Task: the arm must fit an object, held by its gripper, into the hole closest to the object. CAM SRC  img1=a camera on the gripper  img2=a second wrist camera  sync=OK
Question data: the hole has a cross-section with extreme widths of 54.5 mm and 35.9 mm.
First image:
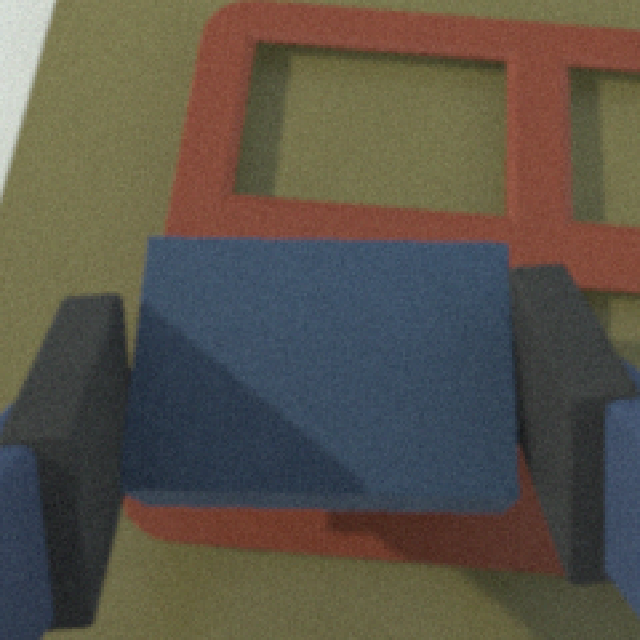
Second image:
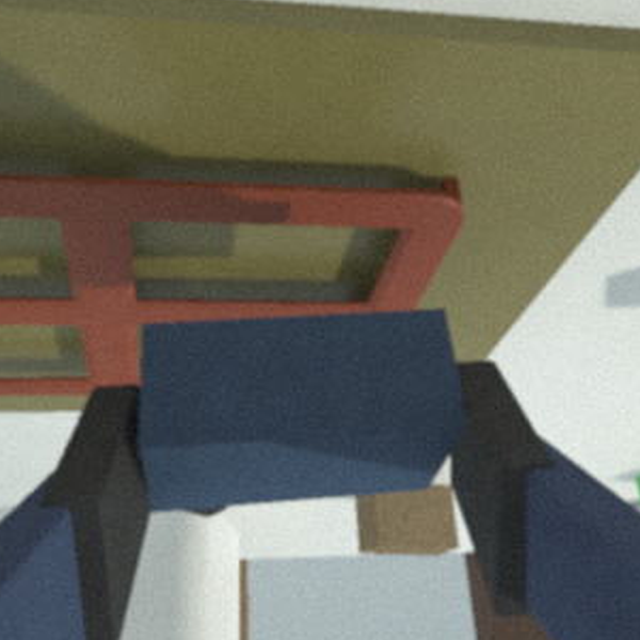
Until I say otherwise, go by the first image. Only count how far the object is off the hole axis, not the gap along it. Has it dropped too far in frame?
Yes
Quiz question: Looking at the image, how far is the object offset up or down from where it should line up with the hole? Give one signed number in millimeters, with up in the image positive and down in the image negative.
-10.4 mm
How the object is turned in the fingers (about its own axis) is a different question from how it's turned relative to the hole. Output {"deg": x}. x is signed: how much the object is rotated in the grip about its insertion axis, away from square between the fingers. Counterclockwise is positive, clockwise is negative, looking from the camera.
{"deg": -5}
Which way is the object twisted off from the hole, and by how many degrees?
Counterclockwise, 3°
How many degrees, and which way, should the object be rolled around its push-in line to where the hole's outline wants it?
3° clockwise.
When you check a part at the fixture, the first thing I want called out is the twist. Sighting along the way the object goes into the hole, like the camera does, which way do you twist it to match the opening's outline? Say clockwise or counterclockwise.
clockwise
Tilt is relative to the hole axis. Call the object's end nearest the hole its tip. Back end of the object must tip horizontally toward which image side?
Right
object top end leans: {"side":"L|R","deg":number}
{"side":"L","deg":2}
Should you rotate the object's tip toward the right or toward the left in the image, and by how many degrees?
Toward the left, 2°
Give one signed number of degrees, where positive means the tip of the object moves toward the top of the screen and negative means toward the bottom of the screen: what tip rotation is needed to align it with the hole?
-3
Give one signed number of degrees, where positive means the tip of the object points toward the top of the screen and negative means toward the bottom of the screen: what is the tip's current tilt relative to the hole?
3
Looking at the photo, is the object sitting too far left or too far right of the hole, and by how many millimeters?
Too far left, 4.8 mm
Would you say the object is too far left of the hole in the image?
Yes
